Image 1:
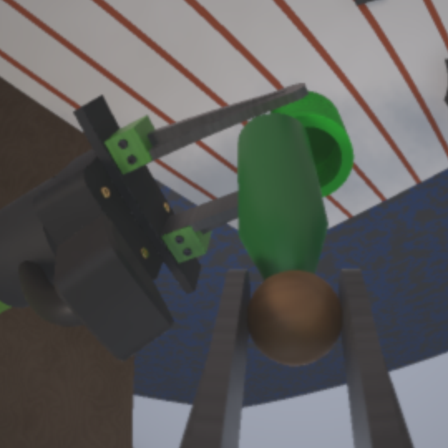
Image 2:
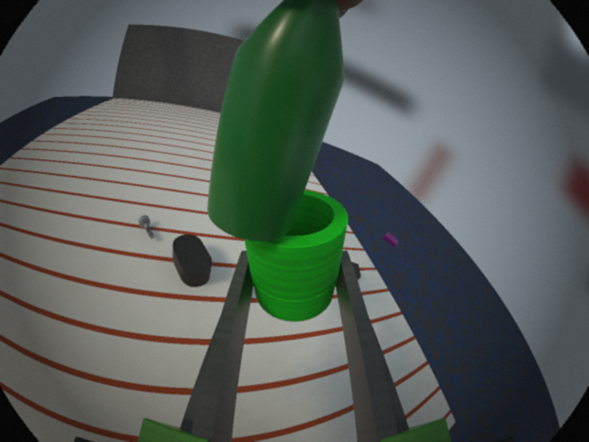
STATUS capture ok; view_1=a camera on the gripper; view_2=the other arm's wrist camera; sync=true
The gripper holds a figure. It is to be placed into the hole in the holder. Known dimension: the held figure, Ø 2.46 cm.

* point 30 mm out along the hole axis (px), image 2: (294, 116)
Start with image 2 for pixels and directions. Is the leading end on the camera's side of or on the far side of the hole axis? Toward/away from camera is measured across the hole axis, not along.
camera's side
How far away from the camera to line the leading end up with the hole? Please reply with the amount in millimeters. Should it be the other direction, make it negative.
6.9
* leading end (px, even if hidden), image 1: (272, 142)
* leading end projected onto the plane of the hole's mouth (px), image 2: (252, 226)
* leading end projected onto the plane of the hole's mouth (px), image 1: (273, 137)
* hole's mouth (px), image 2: (294, 211)
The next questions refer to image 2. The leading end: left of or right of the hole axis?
left
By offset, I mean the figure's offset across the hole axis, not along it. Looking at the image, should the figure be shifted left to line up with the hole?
No
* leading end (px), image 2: (250, 213)
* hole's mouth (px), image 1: (307, 159)
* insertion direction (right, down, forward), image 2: [0.00, 0.83, 0.55]
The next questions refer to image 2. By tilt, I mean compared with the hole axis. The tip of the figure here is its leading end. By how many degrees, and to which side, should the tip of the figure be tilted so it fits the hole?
16.8° to the right
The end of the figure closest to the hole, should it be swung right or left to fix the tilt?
It should be swung right.
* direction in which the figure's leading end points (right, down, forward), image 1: [-0.12, -0.73, 0.67]
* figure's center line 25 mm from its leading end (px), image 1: (278, 190)
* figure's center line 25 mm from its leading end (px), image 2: (271, 125)
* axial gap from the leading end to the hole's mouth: 4.6 mm
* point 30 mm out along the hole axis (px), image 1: (310, 199)
